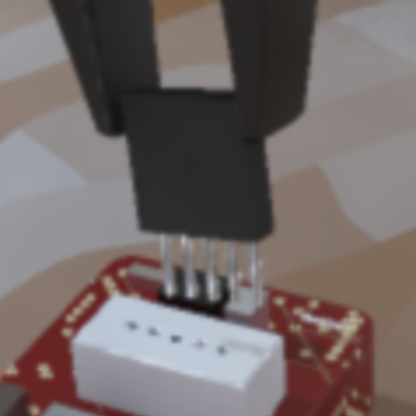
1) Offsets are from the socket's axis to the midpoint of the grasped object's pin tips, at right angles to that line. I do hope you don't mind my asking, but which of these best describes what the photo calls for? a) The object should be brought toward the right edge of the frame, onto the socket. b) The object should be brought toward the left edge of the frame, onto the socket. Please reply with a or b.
b

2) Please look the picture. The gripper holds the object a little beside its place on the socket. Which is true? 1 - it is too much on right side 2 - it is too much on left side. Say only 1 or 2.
1

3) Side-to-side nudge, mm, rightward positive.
-5.5 mm

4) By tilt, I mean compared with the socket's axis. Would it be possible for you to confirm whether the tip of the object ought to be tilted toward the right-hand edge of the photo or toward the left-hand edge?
It ought to be tilted toward the left-hand edge.

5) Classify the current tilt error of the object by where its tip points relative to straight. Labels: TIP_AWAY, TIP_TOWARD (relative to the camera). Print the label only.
TIP_TOWARD

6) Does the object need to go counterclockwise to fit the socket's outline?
Yes

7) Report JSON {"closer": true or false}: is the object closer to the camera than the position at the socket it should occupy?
{"closer": true}
